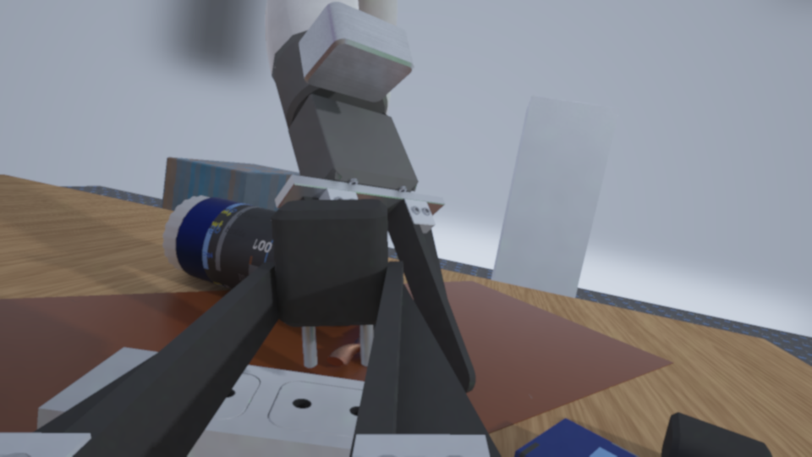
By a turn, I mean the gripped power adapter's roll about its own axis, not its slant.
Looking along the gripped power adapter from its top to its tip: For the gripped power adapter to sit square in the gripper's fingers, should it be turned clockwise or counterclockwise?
clockwise
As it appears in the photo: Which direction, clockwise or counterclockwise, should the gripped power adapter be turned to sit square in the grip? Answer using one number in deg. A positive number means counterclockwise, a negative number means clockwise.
-3.5
